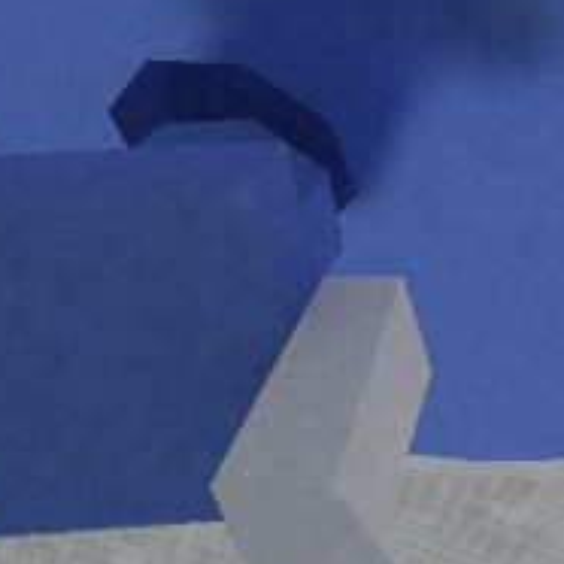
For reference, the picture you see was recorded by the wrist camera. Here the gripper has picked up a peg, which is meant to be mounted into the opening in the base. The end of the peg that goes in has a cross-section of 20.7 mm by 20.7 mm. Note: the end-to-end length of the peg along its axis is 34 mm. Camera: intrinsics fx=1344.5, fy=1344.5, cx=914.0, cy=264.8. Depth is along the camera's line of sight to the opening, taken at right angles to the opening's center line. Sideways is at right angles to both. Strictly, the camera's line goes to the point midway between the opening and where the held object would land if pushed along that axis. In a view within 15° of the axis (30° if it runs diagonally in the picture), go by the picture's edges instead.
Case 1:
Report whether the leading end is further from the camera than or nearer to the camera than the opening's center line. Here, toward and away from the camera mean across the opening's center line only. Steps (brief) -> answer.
Leading end at [232, 216], opening at [235, 153]
Gap along the axis ≈ 4.7 mm
Pushed straight in, it lands at [252, 186]
Its miss has a component of 21.1 px further from the camera
Scale that way ≈ 6.21 px/mm
Offset = 21.1 / 6.21 = 3.4 mm
Final answer: Further

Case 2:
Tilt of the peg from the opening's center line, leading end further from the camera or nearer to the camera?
Further
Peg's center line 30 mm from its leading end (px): [106, 353]
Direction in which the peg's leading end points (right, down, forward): [-0.11, -0.41, 0.90]
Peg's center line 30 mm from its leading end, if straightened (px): [83, 448]
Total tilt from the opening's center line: 23 degrees
